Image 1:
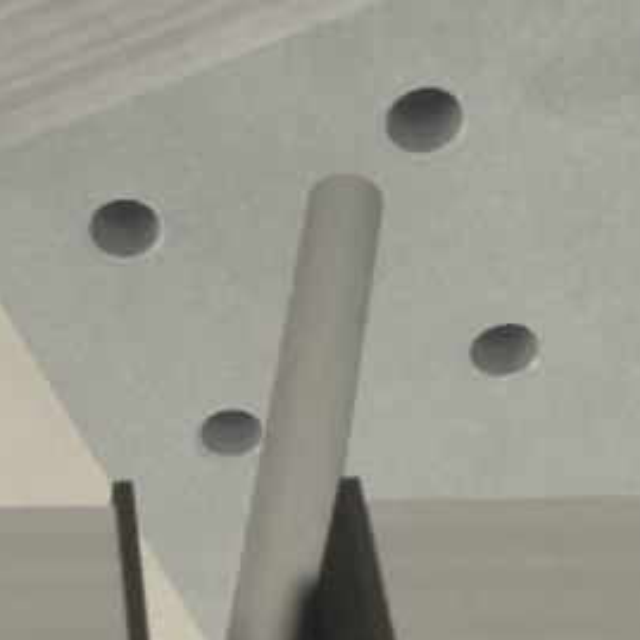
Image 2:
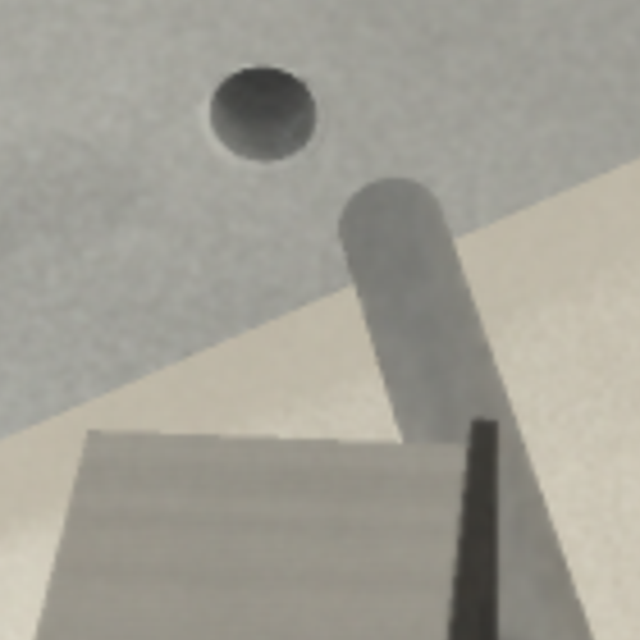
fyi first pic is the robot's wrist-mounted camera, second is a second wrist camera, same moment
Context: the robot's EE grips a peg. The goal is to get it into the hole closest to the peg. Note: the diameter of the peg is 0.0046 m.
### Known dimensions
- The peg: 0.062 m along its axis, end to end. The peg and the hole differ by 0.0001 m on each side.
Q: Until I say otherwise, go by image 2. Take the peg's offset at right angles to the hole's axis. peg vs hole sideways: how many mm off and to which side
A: 5.6 mm, right

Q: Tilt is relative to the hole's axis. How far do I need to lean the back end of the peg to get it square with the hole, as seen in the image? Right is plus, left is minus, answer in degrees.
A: -9°
